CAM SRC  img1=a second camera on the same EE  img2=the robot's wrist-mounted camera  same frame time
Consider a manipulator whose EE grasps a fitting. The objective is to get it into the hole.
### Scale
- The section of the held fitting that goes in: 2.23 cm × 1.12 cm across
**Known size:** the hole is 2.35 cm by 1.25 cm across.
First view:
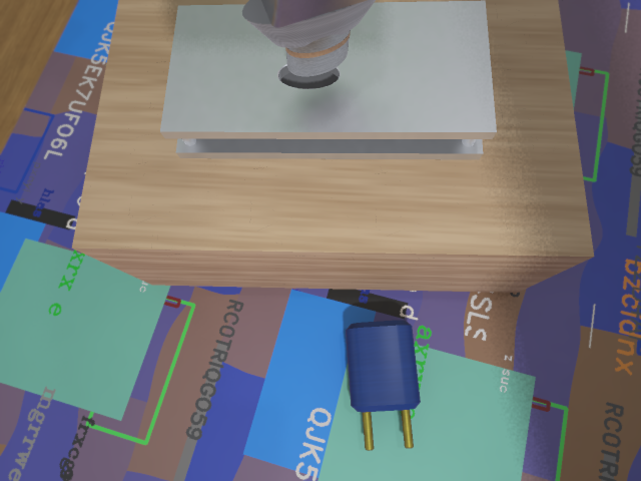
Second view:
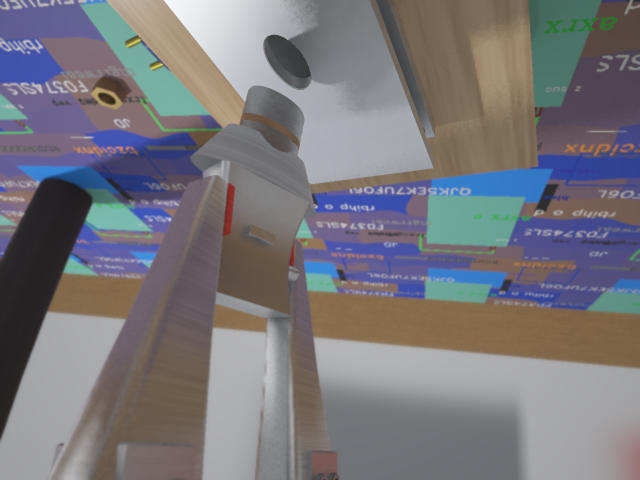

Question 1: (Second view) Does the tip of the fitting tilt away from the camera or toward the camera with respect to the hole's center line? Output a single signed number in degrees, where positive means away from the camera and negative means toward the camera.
-4.9

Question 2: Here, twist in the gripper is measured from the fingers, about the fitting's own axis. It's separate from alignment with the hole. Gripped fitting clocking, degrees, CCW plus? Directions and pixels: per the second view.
+21.1°

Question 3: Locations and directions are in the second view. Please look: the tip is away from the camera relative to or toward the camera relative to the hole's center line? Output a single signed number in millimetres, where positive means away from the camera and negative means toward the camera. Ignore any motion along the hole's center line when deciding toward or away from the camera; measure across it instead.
6

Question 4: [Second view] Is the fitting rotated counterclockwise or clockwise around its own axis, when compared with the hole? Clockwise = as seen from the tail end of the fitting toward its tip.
Counterclockwise

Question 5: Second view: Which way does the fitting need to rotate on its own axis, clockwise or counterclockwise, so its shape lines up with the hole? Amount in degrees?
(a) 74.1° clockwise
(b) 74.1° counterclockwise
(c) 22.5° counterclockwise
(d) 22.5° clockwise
d

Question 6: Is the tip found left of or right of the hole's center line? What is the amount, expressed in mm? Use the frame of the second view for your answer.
0 mm
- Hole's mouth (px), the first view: (308, 74)
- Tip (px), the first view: (317, 61)
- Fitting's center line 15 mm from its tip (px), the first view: (318, 32)
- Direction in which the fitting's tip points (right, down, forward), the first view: [-0.02, 0.23, 0.97]
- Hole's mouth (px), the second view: (288, 64)
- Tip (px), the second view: (277, 103)
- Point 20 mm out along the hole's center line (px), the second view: (277, 110)
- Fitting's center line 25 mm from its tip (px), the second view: (263, 169)
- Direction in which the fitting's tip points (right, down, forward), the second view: [0.15, -0.93, 0.35]
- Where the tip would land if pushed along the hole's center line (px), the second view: (284, 75)
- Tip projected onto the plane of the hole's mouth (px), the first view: (319, 82)
